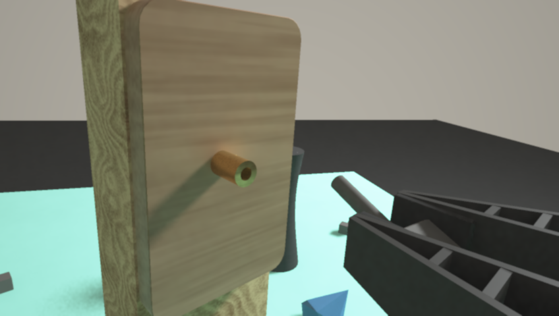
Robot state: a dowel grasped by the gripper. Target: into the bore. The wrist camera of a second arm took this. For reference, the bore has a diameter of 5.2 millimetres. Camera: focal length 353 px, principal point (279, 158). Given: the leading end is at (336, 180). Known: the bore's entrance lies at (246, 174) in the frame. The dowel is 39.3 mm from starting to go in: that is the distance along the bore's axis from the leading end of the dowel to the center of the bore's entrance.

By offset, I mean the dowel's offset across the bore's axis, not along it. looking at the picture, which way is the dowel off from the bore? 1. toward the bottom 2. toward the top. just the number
2

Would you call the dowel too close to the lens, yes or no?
Yes

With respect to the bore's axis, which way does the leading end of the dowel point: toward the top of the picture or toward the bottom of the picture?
Up

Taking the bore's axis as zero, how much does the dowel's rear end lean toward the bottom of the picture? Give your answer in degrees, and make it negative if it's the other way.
21

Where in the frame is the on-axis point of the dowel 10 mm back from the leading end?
(359, 203)

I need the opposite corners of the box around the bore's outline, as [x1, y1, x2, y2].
[240, 167, 251, 180]

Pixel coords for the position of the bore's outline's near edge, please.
(241, 172)

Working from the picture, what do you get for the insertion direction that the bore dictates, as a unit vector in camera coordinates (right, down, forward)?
[-0.69, -0.25, 0.68]

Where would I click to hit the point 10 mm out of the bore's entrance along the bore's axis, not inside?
(264, 182)

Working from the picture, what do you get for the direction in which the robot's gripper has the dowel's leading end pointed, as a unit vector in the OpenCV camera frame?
[-0.53, -0.58, 0.62]

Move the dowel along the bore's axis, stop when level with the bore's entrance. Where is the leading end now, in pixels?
(250, 148)
